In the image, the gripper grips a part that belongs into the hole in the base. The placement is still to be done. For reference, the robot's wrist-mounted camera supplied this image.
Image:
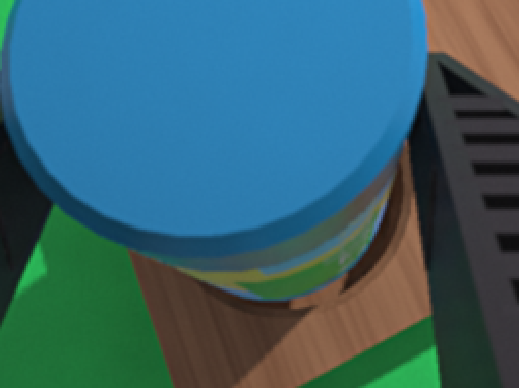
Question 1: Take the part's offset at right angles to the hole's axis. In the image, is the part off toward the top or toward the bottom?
Bottom
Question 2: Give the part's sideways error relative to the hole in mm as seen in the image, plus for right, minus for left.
-2.5 mm
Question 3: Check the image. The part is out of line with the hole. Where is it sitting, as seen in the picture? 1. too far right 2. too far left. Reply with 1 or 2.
2
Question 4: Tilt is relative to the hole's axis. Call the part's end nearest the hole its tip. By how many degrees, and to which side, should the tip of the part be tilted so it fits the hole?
6° to the left
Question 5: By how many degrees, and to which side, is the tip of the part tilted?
6° to the right
